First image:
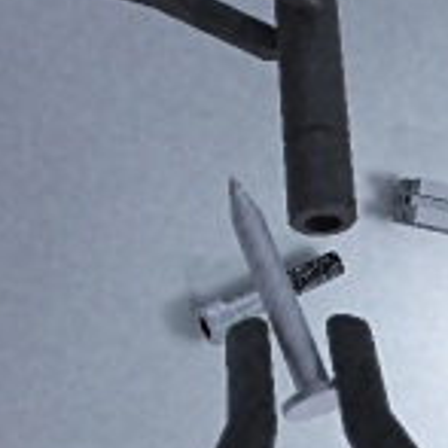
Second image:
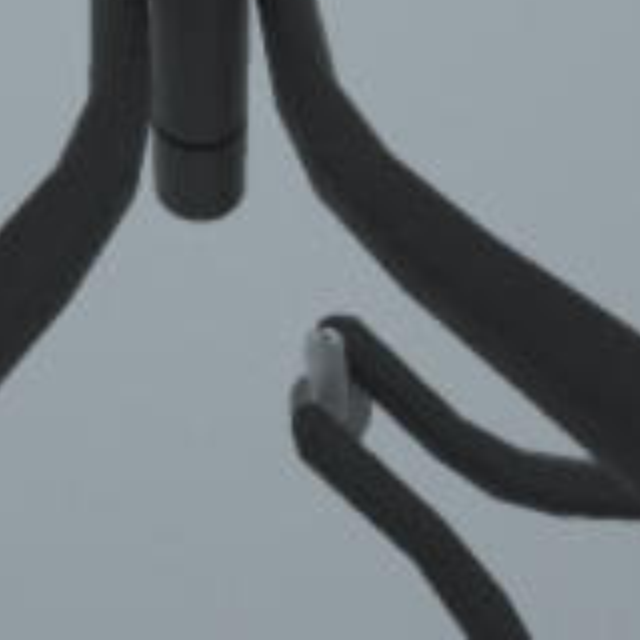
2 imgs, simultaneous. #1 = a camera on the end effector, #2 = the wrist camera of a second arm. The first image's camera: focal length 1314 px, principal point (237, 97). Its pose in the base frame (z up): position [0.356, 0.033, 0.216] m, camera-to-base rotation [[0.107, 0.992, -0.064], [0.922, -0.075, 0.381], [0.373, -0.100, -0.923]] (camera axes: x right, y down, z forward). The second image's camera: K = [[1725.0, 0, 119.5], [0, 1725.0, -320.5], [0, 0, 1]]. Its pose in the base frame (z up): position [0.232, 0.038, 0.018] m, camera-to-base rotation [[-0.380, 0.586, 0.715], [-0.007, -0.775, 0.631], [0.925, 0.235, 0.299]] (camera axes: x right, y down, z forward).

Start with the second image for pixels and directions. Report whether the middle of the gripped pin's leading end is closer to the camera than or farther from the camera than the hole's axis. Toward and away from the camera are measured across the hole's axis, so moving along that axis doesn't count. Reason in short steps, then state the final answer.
The second image: tip at (321, 331), hole at (199, 184)
The first image: tip at (230, 176), hole at (322, 223)
Let g be the gap along the axis, d the offset away from the second image's camera, and s the offset to the right in the second image
s ≈ 10.5 mm
In the second image it looks 11.2 mm out along the axis: 0.58 g - 0.81 d + 0.05 s = 11.2
In the first image it looks -5.6 mm out along the axis: 0.91 g + 0.12 d - 0.4 s = -5.6
Solving: g = 0.2 mm, d = -13.0 mm
Answer: Closer
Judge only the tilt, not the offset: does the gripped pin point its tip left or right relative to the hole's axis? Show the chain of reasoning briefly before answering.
Tip at (321, 331)
20 mm back along its center line: (328, 392)
If it were straight, that would be at (312, 459)
The difference has a component of 16.1 px right
At about 11.4 px/mm, that's 16.1 / 11.4 = 1.4 mm
Its tail end leans asin(1.4 / 20) = 4° that way, so its tip points left
Answer: Left
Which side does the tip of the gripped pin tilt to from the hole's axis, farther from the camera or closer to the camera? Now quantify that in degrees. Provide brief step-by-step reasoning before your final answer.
Tip at (321, 331)
20 mm back along its center line: (328, 392)
If it were straight, that would be at (312, 459)
The difference has a component of 62.6 px farther from the camera
At about 10.78 px/mm, that's 62.6 / 10.78 = 5.8 mm
Its tail end leans asin(5.8 / 20) = 17° that way, so its tip points closer to the camera
Answer: 17 degrees closer
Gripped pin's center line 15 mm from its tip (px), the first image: (279, 300)
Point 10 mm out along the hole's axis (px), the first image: (329, 304)
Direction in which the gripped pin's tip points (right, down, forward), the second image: [-0.13, -0.58, -0.81]
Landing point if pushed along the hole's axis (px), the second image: (321, 330)
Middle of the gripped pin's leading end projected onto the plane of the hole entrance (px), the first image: (230, 174)
